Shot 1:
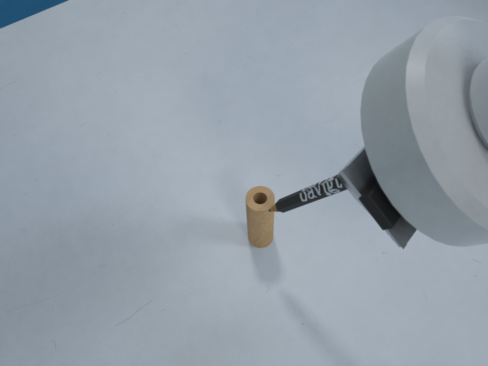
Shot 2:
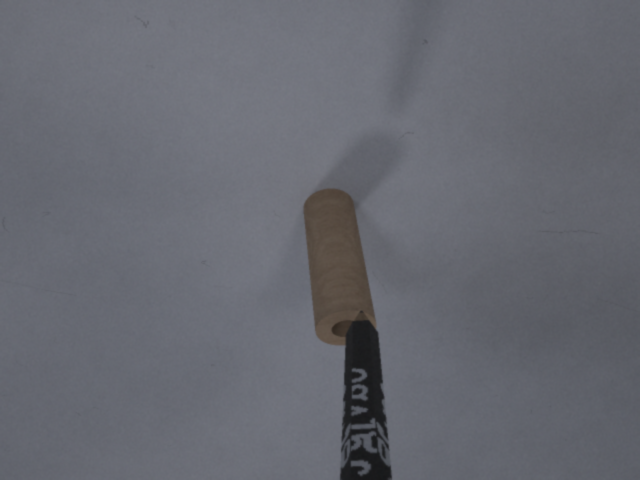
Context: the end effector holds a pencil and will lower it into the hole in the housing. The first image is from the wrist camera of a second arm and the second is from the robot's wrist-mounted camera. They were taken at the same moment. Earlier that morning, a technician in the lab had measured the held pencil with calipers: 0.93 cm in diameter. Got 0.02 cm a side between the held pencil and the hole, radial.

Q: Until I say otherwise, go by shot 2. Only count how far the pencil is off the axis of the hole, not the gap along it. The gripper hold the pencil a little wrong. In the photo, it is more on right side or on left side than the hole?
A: Right side
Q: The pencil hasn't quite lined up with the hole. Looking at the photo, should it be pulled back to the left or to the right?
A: It should be pulled back to the left.
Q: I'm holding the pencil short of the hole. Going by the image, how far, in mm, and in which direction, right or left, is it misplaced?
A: 6 mm, right
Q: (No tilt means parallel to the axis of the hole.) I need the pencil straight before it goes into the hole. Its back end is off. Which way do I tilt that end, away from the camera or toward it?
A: Away from the camera.
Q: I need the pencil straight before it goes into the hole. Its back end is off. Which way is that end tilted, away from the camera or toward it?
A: Toward the camera.
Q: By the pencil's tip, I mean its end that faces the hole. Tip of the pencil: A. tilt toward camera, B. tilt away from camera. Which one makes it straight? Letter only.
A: A
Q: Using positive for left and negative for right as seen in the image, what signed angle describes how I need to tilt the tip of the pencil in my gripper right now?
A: 4°
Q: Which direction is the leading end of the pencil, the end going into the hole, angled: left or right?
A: right
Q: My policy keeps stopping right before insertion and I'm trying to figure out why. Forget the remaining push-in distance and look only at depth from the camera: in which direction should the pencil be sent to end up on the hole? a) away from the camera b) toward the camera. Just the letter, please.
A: a
